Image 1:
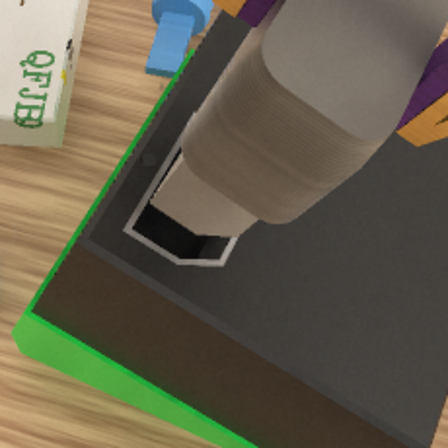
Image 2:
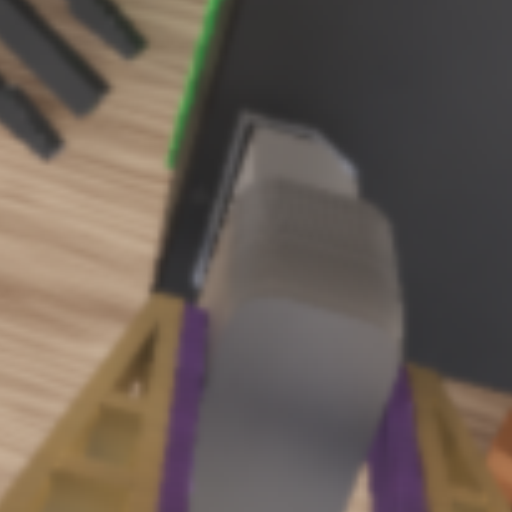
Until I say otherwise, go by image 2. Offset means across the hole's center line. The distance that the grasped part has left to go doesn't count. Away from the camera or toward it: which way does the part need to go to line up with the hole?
away
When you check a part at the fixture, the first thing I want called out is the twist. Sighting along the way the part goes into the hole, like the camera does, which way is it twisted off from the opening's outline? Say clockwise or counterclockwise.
clockwise
